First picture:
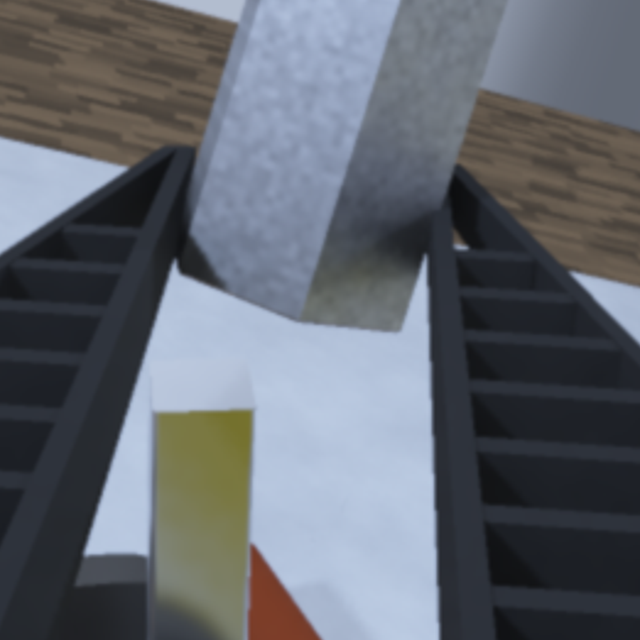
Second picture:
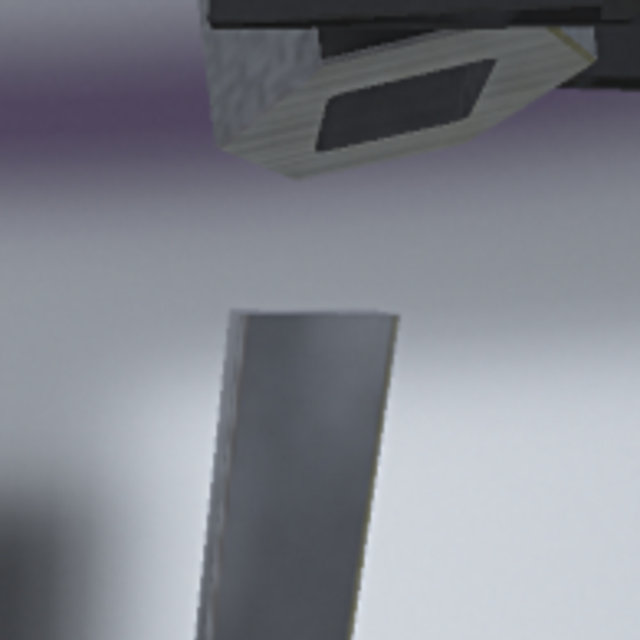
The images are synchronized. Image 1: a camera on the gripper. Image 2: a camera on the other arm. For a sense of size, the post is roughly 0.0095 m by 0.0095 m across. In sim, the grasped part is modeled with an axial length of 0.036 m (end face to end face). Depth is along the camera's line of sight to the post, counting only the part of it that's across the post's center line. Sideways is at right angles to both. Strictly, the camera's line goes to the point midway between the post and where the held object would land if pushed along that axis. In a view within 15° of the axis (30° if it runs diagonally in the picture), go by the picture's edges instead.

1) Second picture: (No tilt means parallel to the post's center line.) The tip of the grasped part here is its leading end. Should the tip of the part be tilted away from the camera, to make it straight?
Yes
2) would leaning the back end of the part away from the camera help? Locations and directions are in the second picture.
no
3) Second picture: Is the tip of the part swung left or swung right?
It's swung right.
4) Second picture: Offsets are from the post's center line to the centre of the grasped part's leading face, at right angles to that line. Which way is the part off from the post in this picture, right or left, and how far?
Right, 3.8 mm
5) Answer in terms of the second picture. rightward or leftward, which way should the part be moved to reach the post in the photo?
leftward
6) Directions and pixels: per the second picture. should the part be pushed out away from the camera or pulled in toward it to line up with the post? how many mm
pulled in toward the camera, 7.3 mm
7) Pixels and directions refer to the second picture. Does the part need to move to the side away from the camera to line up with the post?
No
